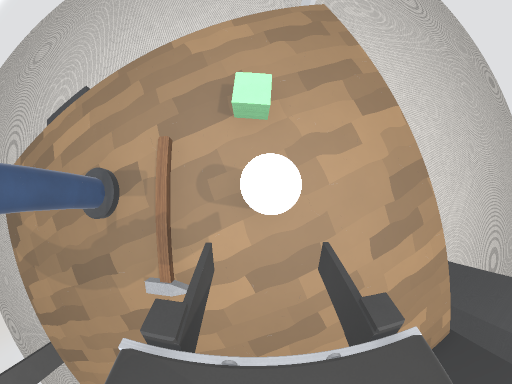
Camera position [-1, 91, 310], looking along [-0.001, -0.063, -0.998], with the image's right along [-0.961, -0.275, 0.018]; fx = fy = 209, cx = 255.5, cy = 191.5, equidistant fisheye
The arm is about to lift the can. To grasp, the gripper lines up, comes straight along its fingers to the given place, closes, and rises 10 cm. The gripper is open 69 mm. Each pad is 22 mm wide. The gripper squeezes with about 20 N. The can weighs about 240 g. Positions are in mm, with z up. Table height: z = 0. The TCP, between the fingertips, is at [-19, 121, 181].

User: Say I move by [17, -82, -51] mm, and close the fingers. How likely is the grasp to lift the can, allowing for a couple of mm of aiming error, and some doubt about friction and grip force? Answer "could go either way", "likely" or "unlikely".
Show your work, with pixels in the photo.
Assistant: Open fingertips: [231, 148] and [307, 149]
Their height above the table: 130 mm
Way in: clear.
The fingers overlap it by 8 mm from their tips.
They meet a corner or a slope.
That's too steep for friction to hold.
Answer: unlikely

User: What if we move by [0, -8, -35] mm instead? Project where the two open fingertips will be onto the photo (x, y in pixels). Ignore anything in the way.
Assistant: [223, 236] and [309, 236]

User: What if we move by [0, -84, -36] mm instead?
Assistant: [250, 146] and [331, 149]

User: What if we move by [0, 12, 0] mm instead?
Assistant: [208, 274] and [314, 273]

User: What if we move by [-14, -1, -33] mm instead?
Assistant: [237, 251] and [323, 249]

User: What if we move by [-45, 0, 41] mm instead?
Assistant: [292, 303] and [409, 284]

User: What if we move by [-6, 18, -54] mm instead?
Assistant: [225, 262] and [302, 262]

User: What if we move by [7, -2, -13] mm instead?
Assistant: [207, 247] and [305, 247]

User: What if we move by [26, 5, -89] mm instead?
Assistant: [204, 234] and [269, 235]
